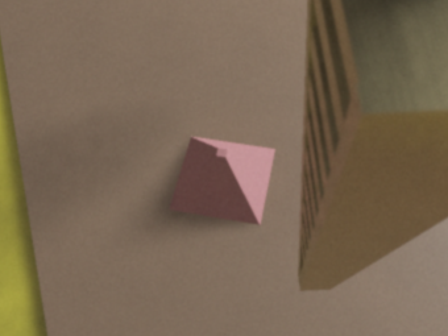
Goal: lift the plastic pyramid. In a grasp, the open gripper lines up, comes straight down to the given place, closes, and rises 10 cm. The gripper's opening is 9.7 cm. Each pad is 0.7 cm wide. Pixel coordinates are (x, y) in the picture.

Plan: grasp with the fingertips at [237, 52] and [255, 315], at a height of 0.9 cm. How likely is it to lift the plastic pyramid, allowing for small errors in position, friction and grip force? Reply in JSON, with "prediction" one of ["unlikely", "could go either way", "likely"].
{"prediction": "unlikely"}
